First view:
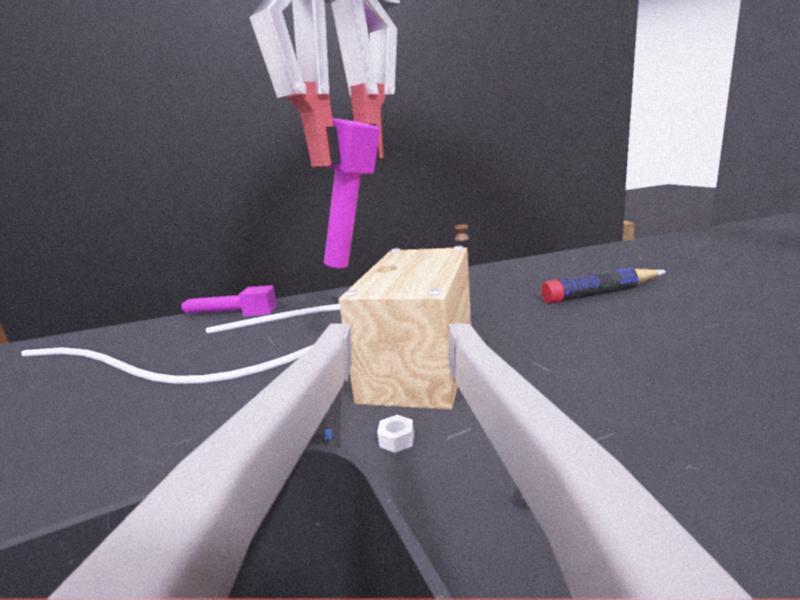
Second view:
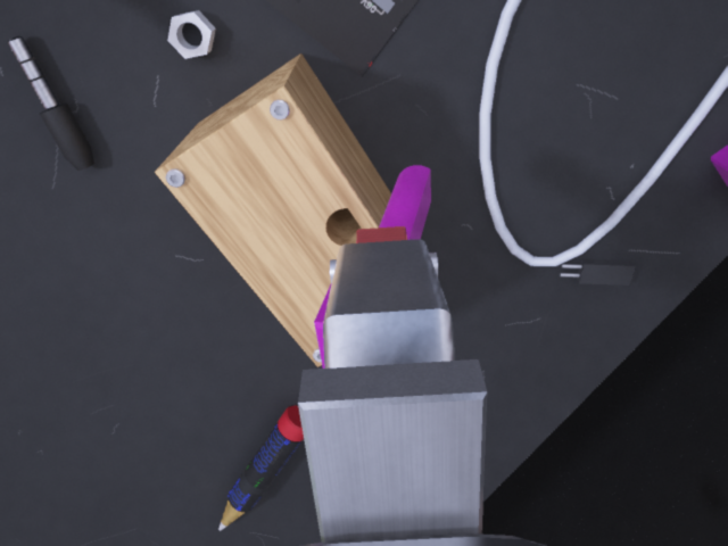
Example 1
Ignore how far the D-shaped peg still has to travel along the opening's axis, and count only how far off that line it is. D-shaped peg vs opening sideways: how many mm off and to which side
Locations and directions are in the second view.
27.1 mm, right
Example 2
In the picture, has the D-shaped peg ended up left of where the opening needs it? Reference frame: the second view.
No
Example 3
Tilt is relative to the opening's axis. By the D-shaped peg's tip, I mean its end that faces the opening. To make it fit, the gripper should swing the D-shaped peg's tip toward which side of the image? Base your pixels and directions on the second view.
Left
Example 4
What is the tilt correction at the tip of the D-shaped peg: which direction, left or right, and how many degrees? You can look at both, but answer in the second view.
Left, 14°
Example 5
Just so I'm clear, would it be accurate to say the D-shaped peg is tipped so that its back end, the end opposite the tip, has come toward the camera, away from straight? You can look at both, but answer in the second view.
No
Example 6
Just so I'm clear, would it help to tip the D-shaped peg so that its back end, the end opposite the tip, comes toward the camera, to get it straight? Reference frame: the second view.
Yes
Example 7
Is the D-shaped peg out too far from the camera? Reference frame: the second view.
No
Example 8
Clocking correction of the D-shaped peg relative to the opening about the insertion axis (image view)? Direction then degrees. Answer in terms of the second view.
CCW 28 deg
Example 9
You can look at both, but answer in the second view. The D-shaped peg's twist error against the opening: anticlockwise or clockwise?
The twist error is clockwise.
